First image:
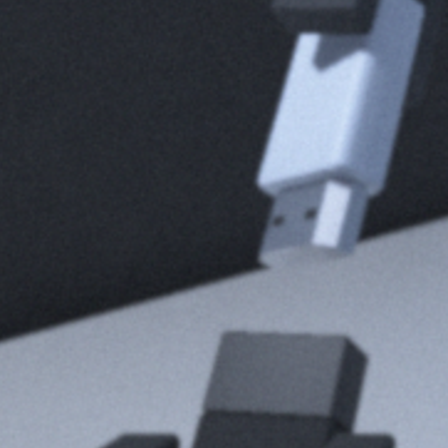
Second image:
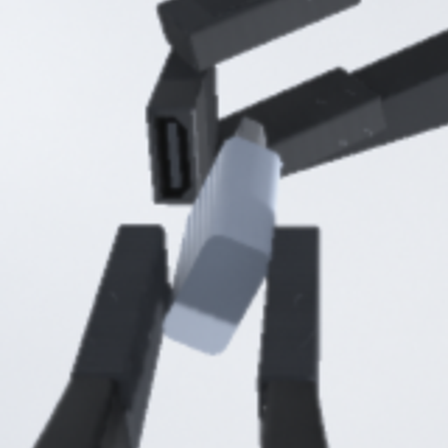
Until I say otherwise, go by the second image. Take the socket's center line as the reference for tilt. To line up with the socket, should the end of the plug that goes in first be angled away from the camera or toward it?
toward
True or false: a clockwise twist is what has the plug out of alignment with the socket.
True
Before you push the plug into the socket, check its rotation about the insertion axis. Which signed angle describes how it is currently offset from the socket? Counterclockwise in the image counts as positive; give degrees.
-26°
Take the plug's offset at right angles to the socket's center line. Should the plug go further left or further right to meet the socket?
left
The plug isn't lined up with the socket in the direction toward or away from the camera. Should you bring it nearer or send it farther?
Farther
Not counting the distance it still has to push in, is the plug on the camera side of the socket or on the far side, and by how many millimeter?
On the camera side, 6.4 mm.
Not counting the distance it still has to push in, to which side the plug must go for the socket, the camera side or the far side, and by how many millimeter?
To the far side, 6.4 mm.
